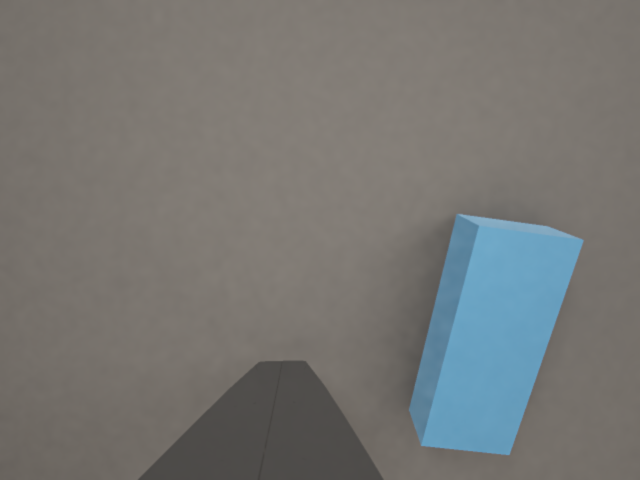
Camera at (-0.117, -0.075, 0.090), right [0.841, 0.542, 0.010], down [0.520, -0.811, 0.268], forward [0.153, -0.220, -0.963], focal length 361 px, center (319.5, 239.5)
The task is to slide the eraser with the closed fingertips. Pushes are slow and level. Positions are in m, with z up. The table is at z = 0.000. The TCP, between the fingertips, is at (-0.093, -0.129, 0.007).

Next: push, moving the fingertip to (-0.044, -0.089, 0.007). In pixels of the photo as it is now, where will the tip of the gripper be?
(520, 345)

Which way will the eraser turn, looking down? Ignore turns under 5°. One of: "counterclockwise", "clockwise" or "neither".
counterclockwise
